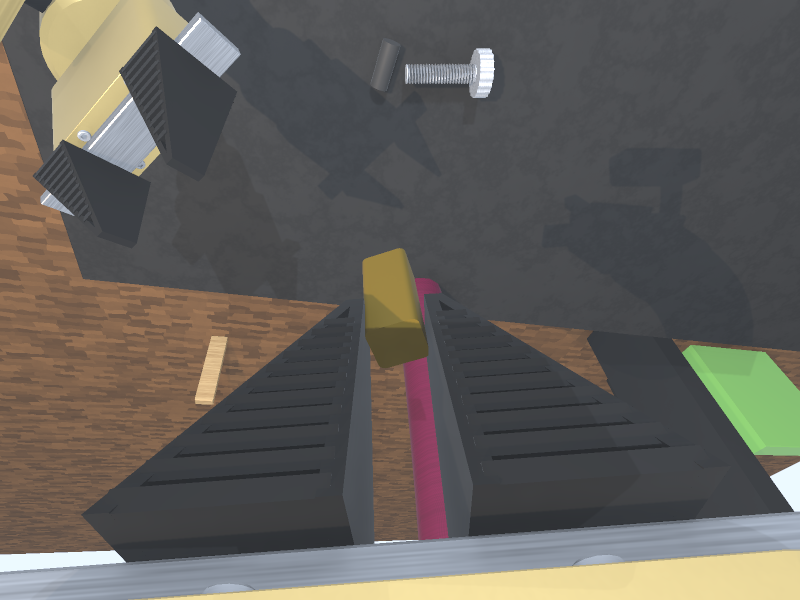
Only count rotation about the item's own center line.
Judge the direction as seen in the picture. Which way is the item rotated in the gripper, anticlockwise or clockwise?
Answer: anticlockwise

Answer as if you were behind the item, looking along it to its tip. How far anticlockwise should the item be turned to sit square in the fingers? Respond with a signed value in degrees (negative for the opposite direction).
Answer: -14

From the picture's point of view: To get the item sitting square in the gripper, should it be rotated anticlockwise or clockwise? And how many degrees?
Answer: 14° clockwise

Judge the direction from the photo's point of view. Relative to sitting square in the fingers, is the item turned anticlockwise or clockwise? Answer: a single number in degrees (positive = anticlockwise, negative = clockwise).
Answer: 14

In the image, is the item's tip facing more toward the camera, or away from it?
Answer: away
